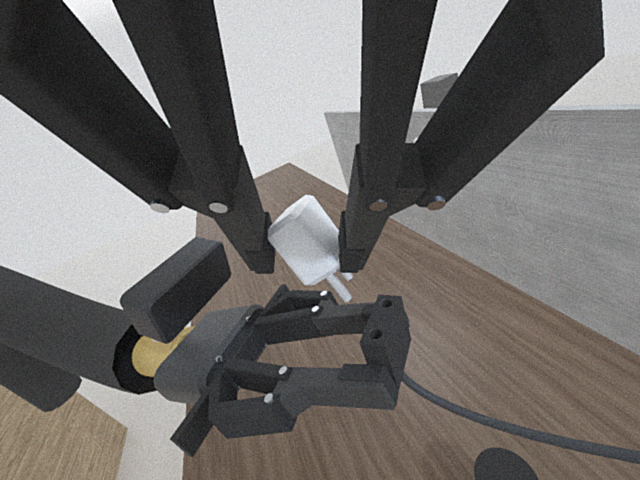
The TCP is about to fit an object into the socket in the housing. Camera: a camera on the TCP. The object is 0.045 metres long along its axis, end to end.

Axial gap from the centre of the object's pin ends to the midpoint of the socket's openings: 15.5 mm

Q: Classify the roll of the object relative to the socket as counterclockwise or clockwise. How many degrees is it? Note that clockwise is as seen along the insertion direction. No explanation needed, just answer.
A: Counterclockwise, 23°
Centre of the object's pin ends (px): [349, 288]
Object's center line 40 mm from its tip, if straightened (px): [323, 212]
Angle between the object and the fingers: 57°

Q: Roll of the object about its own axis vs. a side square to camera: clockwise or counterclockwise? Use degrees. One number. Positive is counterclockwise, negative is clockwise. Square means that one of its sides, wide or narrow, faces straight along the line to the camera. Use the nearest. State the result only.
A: -20

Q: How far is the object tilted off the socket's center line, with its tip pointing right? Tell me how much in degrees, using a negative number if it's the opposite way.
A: 18
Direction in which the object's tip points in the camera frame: [0.59, 0.78, 0.21]

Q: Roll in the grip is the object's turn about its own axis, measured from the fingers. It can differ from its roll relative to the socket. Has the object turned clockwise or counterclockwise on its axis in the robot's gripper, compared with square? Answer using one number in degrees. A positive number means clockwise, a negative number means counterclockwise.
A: 10

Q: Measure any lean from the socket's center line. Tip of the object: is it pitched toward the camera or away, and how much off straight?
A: Toward, 12°

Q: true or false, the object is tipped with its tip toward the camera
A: true
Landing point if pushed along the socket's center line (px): [357, 313]

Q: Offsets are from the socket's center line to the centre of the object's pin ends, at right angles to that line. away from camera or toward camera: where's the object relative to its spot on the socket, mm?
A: away from camera, 7.0 mm

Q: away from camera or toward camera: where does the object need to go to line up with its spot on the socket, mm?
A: toward camera, 7.0 mm
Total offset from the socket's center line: 12.5 mm
